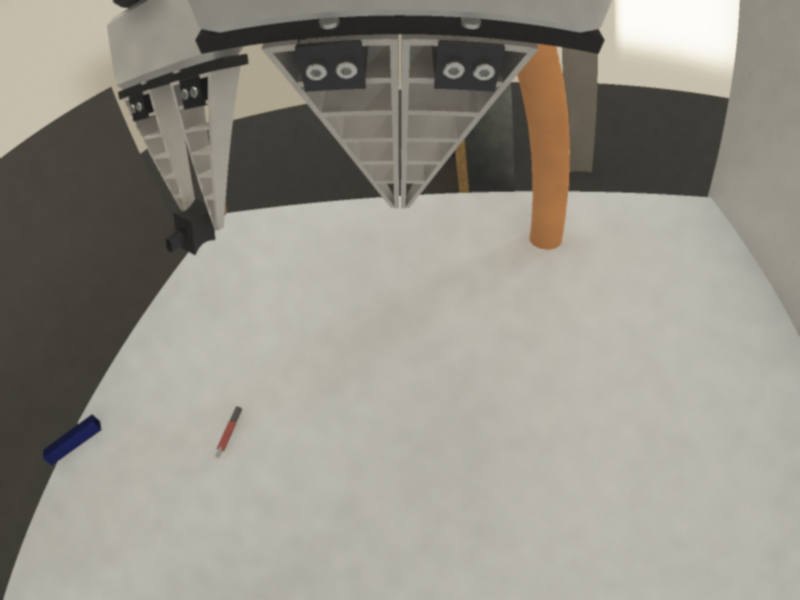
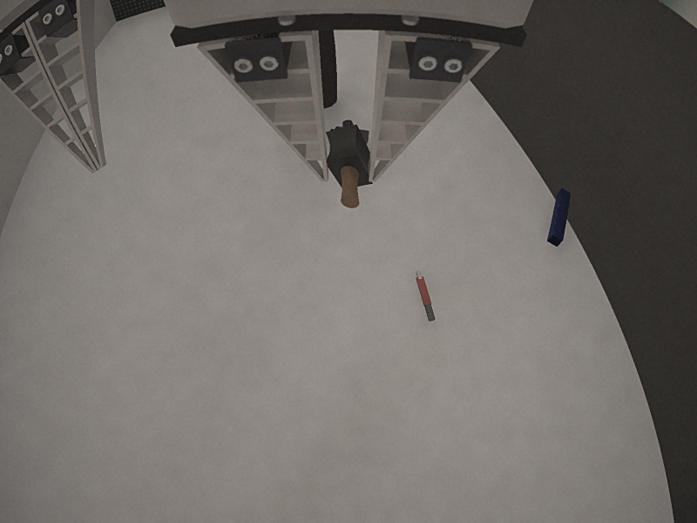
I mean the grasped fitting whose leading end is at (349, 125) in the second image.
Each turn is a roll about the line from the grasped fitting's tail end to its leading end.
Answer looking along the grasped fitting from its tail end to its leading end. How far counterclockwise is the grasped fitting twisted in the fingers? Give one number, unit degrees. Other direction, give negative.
+19
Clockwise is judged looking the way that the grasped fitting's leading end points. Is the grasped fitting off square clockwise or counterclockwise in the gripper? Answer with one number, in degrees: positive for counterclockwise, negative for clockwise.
+19
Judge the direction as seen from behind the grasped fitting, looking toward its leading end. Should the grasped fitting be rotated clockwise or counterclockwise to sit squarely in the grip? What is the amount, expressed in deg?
clockwise, 19°
